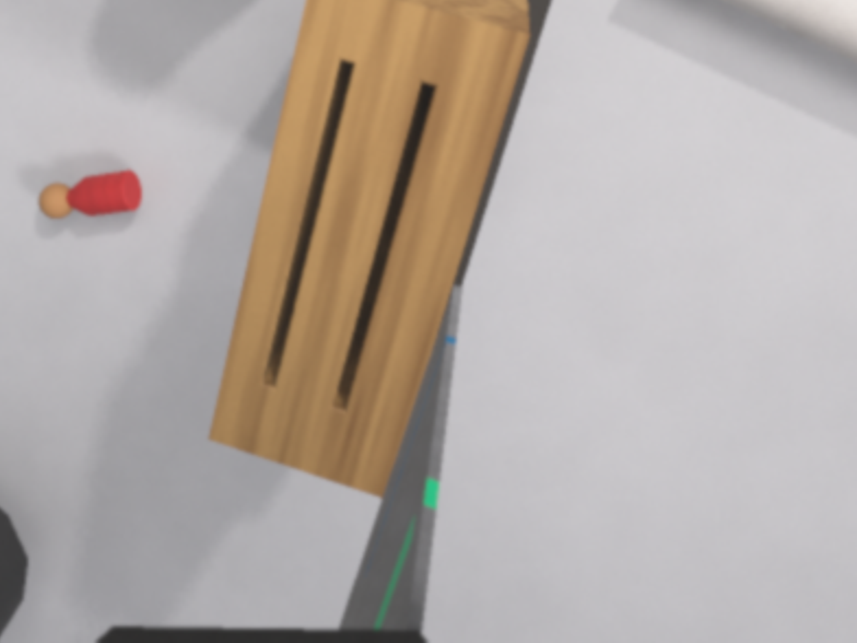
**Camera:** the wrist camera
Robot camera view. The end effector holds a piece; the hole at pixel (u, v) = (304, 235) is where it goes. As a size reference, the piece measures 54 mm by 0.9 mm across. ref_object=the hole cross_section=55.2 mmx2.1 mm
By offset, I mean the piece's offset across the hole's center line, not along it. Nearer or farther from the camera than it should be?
farther
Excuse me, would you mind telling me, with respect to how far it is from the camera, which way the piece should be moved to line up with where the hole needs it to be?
Nearer the camera
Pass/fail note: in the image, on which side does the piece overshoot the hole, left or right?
Right
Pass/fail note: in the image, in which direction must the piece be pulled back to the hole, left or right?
Left
